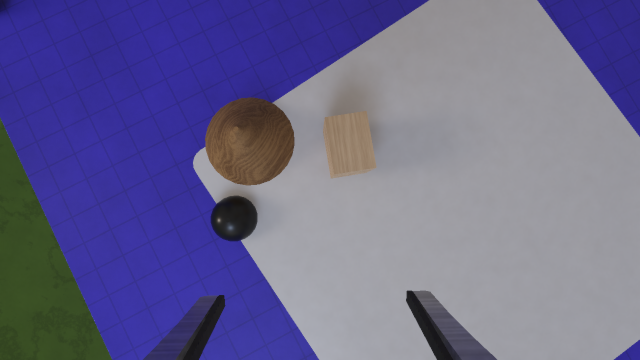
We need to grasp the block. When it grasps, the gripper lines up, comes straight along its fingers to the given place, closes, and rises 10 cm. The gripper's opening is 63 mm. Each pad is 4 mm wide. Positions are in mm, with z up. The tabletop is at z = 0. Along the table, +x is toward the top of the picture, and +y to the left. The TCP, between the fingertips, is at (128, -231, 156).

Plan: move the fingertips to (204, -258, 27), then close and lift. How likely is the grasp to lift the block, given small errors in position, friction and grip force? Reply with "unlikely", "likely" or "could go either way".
likely

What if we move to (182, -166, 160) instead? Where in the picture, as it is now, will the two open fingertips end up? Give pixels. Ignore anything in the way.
(32, 140) and (219, 138)

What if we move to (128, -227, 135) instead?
(231, 281) and (380, 278)

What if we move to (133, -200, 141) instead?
(158, 272) and (316, 268)

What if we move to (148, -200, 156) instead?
(136, 240) and (317, 236)
